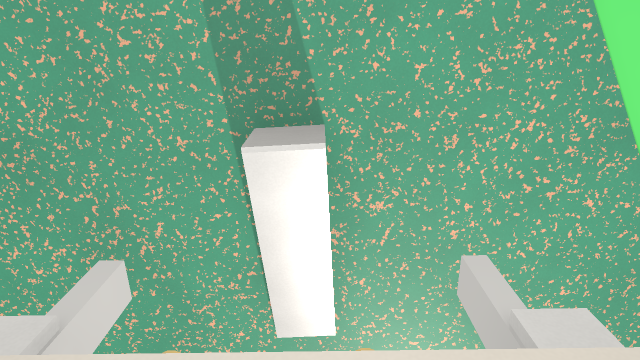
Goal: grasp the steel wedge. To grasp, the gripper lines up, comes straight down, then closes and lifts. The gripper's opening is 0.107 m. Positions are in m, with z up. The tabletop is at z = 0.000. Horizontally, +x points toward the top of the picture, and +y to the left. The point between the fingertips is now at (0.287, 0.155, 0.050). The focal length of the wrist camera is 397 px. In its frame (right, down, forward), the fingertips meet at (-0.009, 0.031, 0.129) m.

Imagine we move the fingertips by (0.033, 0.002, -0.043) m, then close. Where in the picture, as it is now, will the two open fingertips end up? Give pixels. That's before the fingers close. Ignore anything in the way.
(159, 146) and (426, 142)

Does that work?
Yes.
